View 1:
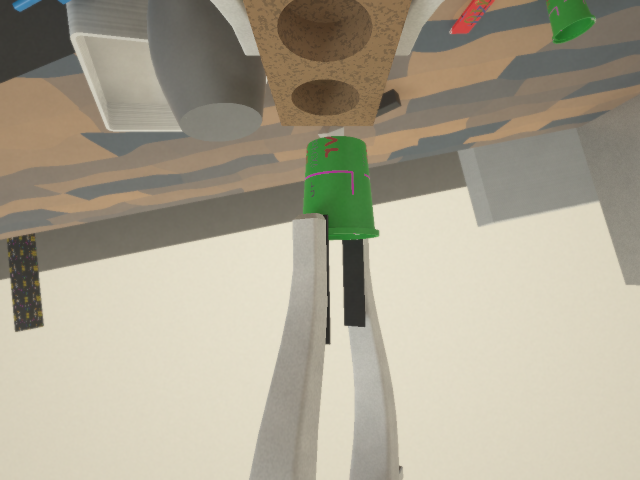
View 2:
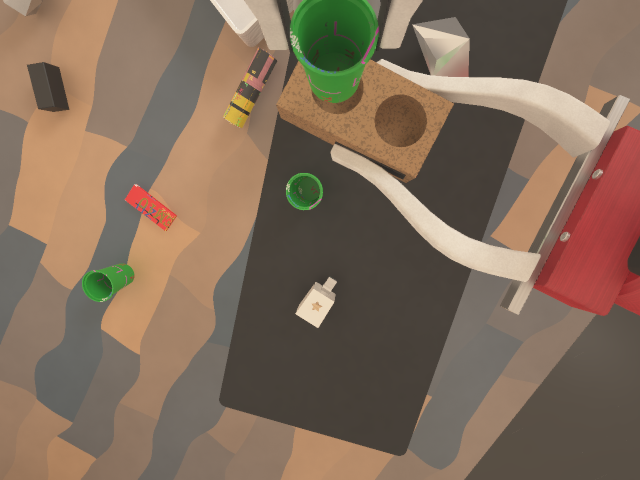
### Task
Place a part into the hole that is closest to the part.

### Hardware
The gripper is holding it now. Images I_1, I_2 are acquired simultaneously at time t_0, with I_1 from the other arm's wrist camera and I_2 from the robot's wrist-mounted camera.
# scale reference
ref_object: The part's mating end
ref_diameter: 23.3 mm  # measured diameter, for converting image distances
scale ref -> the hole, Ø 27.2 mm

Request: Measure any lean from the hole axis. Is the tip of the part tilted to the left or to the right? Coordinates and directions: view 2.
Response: The tip is tilted to the right.
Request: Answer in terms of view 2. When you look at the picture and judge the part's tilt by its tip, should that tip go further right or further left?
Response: The tip should go further left.
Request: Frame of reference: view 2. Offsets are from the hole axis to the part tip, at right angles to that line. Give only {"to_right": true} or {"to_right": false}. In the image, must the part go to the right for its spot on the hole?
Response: {"to_right": true}
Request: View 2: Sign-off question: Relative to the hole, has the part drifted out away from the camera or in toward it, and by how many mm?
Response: In toward the camera, 3.8 mm
